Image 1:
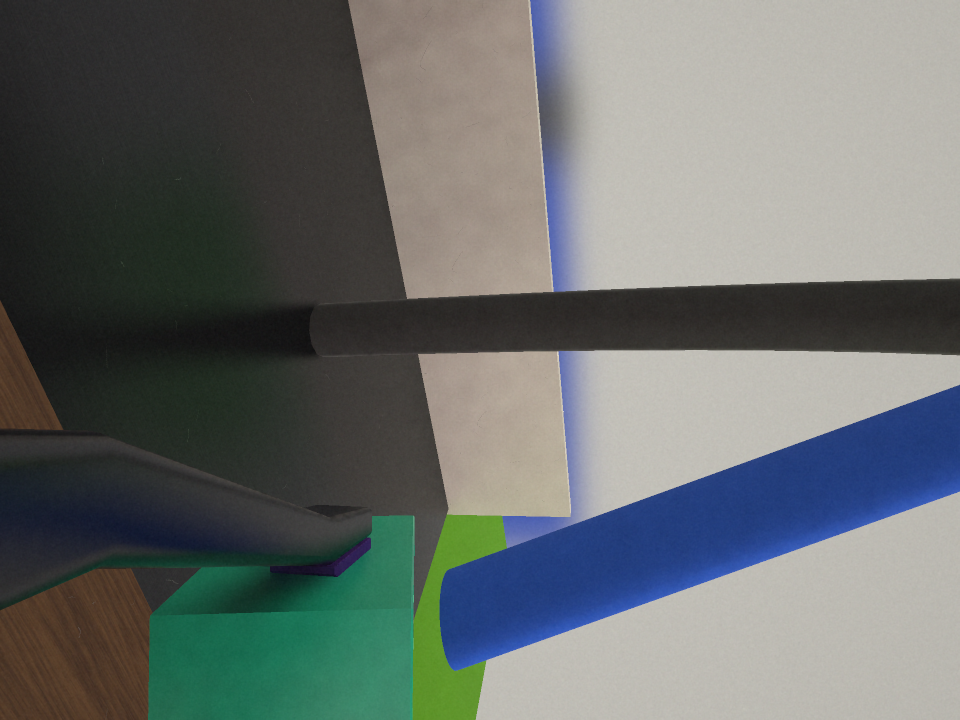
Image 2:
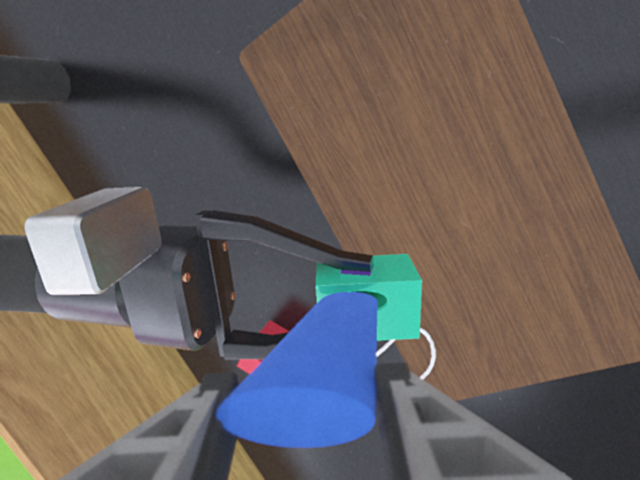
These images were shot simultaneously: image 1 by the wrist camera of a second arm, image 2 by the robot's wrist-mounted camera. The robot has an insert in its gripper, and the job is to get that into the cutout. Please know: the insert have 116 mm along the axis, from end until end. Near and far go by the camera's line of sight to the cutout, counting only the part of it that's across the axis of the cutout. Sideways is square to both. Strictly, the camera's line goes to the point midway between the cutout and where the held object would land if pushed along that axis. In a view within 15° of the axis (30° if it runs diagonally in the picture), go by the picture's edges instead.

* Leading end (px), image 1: (453, 614)
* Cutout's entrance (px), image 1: (413, 626)
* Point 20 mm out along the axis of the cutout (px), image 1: (538, 622)
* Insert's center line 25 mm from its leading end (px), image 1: (610, 558)
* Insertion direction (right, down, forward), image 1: [-0.99, -0.01, -0.10]
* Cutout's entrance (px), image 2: (357, 302)
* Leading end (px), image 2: (348, 302)
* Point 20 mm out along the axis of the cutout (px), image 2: (361, 326)
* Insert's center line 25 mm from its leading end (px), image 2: (343, 313)
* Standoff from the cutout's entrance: 6.0 mm
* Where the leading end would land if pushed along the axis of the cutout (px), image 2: (347, 296)
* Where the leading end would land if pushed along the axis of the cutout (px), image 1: (413, 615)
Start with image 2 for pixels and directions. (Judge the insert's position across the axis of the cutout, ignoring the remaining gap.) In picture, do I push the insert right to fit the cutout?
Yes
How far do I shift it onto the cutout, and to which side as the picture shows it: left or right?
4.5 mm to the right
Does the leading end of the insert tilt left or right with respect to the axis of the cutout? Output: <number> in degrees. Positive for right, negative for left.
5
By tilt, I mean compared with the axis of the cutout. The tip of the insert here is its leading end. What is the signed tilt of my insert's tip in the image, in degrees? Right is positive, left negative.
5°
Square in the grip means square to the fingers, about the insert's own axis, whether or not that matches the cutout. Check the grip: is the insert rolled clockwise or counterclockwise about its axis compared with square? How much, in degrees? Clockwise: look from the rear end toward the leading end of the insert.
1° clockwise
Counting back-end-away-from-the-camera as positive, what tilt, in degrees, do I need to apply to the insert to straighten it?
22 degrees
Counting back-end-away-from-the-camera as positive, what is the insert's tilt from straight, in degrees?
-22 degrees
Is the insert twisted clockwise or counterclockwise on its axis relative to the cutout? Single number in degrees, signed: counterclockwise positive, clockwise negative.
1
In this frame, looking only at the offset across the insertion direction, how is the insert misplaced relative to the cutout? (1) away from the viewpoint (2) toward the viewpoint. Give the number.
2
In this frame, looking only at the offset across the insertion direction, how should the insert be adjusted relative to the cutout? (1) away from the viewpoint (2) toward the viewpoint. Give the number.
1
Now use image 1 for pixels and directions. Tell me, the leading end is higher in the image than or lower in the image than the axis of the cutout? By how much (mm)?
1.5 mm higher
